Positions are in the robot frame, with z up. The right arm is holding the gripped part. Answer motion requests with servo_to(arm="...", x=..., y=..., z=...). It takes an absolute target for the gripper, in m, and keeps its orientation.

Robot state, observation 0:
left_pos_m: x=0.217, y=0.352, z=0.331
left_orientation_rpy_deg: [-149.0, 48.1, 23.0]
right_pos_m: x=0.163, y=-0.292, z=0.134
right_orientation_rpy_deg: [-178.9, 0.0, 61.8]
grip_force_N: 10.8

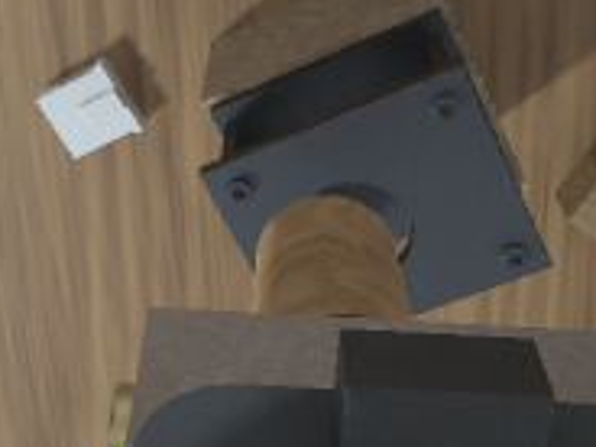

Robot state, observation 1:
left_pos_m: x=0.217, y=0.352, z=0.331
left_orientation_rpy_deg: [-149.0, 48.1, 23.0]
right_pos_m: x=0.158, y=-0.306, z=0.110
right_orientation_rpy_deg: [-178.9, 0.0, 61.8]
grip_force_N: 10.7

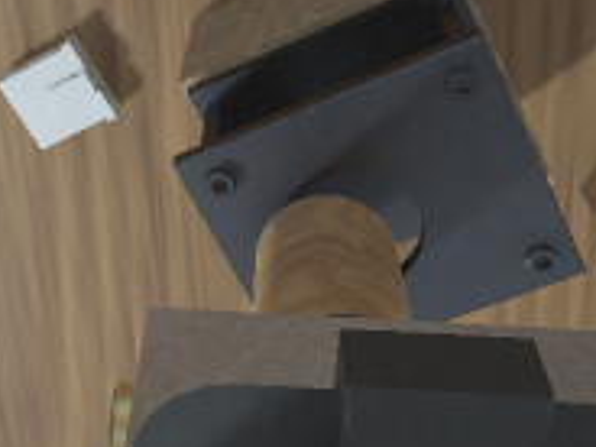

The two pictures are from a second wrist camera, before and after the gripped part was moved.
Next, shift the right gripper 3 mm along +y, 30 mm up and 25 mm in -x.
servo_to(arm="right", x=0.133, y=-0.303, z=0.140)

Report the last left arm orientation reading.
[-149.0, 48.1, 23.0]
